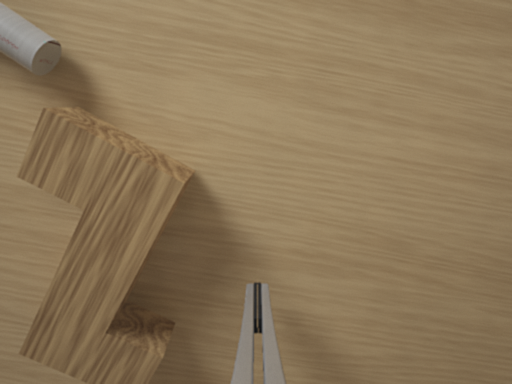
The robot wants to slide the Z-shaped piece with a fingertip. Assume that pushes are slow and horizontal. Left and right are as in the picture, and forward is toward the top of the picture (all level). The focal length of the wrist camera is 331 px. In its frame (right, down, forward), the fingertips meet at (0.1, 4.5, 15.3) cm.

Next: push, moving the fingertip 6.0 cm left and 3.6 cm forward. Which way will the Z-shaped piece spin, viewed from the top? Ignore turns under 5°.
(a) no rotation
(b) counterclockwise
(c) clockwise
b

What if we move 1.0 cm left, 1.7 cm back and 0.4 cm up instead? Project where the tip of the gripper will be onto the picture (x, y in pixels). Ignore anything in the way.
(235, 326)

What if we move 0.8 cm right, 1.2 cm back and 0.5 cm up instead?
(274, 317)

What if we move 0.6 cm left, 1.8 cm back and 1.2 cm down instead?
(246, 308)

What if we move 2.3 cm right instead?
(307, 289)

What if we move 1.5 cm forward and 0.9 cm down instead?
(257, 251)
